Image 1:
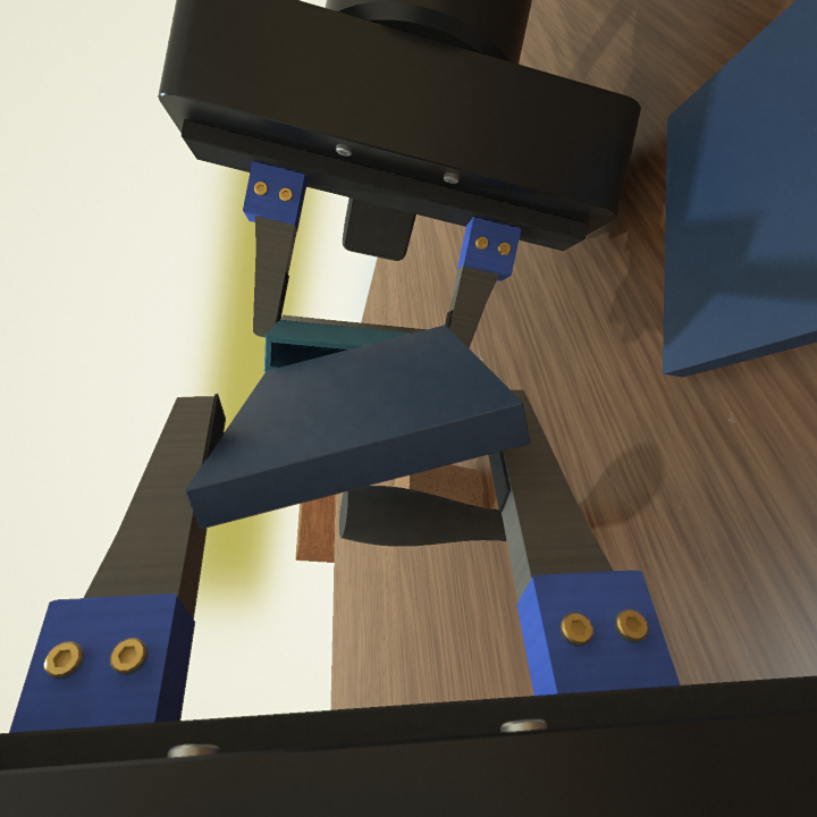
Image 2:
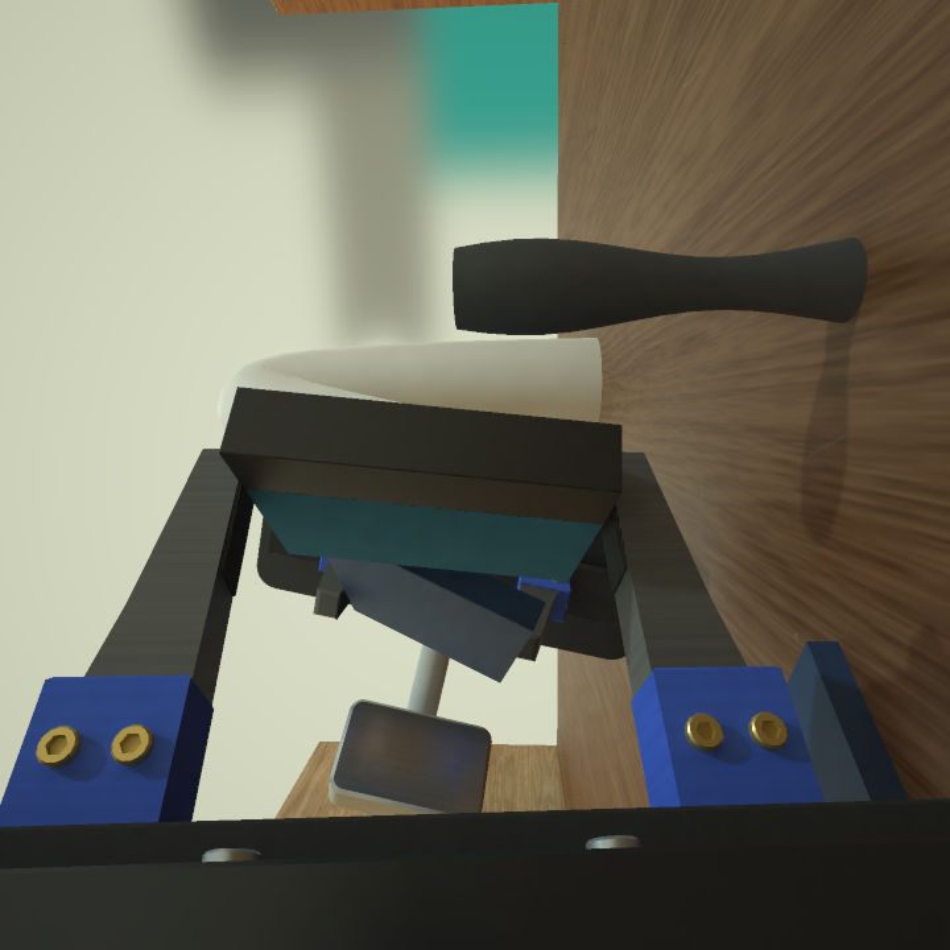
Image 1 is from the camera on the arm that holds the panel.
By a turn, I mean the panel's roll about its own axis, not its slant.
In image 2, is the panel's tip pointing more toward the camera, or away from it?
toward

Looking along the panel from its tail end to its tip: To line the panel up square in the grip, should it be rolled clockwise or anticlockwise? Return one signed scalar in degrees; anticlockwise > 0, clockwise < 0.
-13.9

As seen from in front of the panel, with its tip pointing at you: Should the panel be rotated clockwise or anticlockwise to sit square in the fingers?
anticlockwise

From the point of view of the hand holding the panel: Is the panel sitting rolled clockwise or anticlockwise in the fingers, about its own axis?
anticlockwise
